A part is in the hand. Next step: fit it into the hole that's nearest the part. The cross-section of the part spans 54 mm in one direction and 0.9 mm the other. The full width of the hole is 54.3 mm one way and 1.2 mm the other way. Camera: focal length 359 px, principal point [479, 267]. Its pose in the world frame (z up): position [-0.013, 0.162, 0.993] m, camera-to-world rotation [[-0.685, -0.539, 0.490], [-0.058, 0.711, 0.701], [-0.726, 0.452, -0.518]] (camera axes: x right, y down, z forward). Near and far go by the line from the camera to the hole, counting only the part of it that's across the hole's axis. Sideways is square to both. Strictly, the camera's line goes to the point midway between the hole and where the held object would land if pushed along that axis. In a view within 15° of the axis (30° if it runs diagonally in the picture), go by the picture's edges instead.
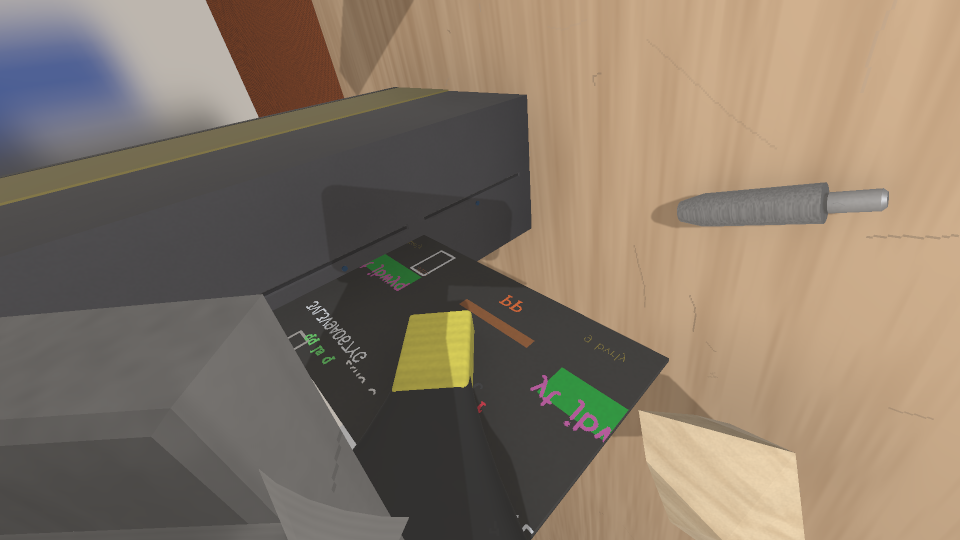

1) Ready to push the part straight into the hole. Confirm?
Yes. It's lined up and straight, so push it straight in.
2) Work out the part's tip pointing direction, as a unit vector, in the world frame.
[0.97, 0.24, 0.00]
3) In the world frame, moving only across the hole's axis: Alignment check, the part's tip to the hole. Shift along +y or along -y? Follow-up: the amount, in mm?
0 mm
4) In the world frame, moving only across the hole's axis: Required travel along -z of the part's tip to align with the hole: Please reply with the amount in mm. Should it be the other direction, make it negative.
0
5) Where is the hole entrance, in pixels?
[340, 258]
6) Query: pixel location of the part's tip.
[355, 270]
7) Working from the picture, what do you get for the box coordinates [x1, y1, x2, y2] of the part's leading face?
[272, 236, 420, 312]
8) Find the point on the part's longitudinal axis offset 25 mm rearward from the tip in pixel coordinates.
[396, 302]
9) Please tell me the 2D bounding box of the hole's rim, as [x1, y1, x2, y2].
[259, 226, 405, 298]
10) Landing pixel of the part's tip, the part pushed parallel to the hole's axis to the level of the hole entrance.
[340, 258]
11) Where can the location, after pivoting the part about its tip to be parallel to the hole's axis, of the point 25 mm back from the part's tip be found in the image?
[396, 302]
